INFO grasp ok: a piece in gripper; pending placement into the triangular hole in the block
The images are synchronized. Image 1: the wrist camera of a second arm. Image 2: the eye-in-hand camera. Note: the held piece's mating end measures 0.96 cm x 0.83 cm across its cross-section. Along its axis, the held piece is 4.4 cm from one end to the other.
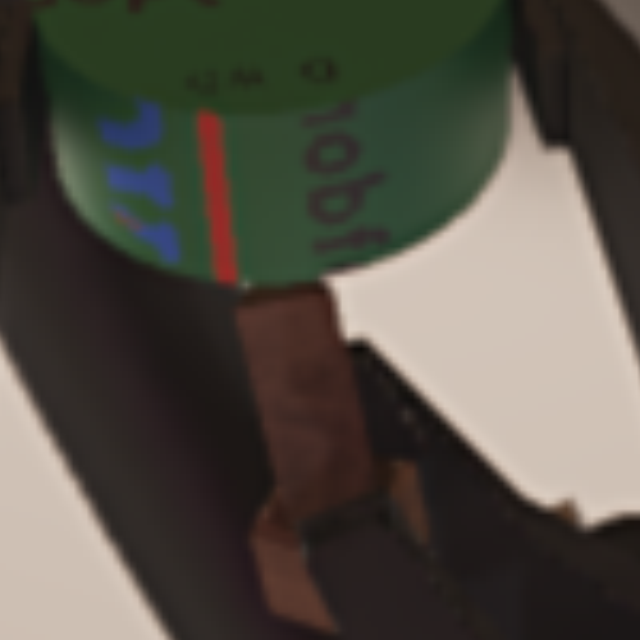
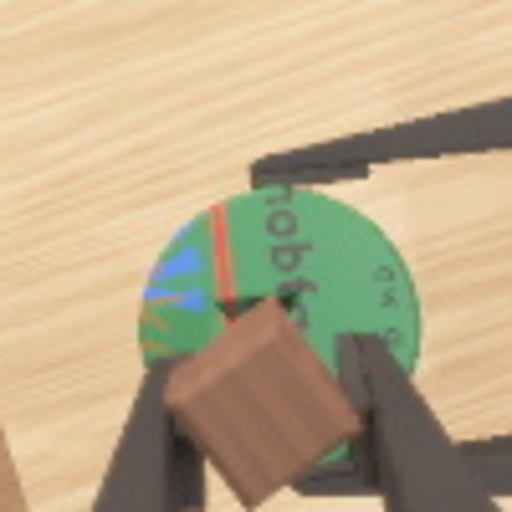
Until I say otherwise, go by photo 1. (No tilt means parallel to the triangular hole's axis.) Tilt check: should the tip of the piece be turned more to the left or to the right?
right
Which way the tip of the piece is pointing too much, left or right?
It points too much to the left.
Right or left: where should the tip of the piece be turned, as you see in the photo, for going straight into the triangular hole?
right
